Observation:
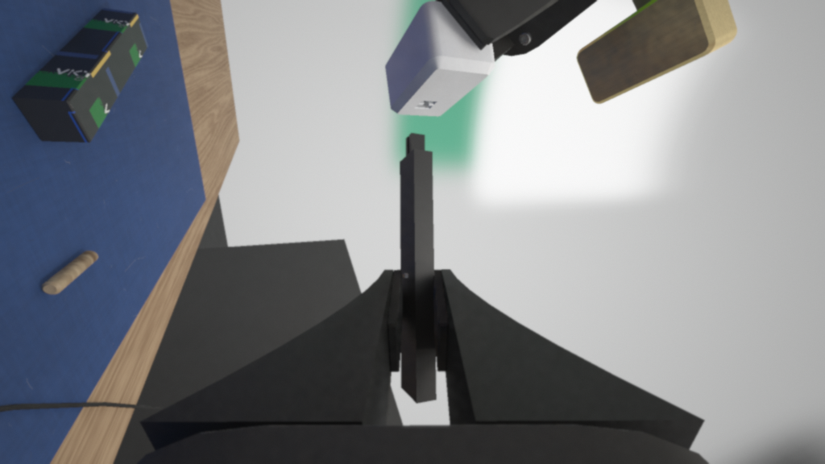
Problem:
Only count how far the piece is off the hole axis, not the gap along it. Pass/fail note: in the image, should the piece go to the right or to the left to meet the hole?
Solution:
To the right

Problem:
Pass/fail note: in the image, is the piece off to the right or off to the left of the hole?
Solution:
Off to the left

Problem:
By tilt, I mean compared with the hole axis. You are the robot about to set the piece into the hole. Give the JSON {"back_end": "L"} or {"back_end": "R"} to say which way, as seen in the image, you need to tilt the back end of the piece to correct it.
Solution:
{"back_end": "R"}

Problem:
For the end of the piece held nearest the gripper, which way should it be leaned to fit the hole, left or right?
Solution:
right

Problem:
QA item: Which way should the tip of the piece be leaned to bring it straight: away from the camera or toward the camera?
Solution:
The tip should be leaned 5° toward the camera.
